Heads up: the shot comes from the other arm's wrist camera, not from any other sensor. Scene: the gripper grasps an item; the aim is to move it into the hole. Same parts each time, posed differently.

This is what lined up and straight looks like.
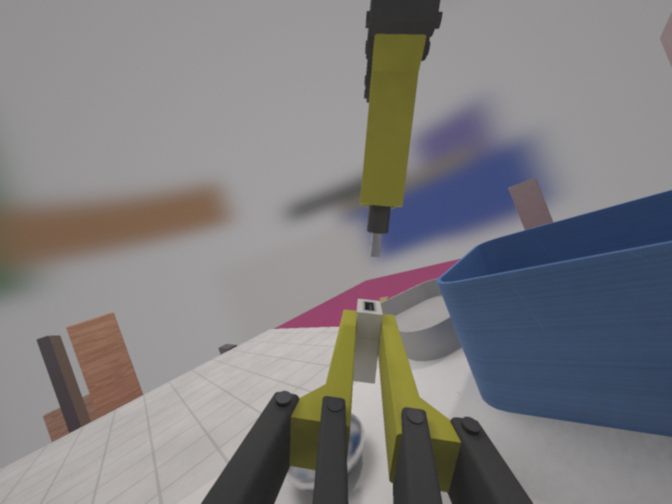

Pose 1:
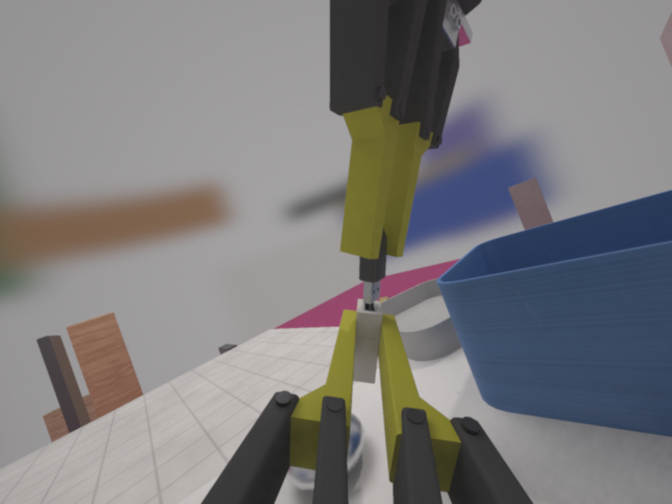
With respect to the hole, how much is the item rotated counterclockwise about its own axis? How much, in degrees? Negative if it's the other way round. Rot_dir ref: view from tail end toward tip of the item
-26
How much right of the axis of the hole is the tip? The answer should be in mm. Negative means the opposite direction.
0.9
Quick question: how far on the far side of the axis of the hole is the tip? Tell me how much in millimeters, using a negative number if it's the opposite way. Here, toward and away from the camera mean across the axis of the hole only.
1.5
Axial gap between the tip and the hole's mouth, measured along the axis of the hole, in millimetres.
2.9 mm

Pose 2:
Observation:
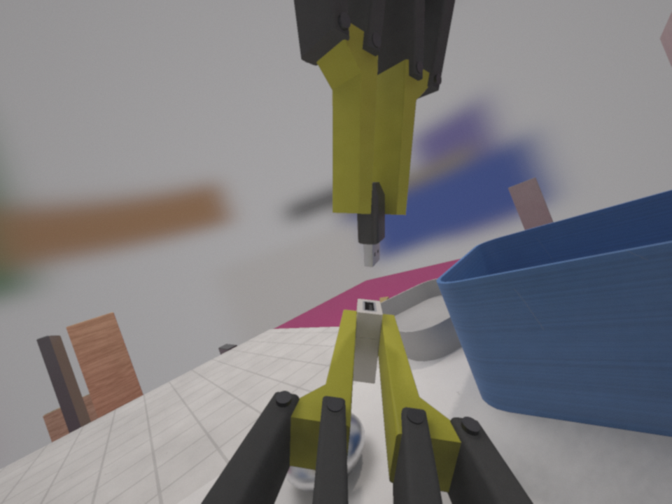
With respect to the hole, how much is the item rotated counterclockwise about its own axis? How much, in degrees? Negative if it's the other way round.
-21
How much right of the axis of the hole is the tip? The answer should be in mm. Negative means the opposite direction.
-0.7
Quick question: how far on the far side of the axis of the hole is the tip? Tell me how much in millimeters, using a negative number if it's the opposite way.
-1.9
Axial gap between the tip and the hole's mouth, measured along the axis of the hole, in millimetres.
23.7 mm

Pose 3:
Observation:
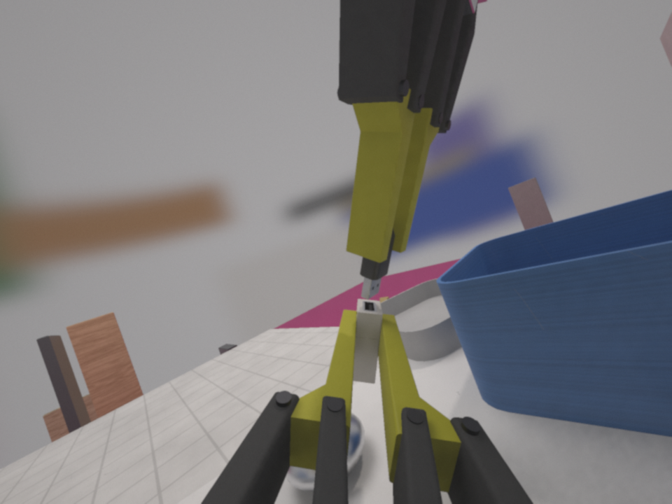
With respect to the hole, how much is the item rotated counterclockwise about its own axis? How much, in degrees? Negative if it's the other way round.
-30
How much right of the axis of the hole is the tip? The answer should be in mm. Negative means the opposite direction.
-0.3
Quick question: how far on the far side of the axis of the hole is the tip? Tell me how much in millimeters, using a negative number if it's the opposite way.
3.0
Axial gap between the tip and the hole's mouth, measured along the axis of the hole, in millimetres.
5.3 mm
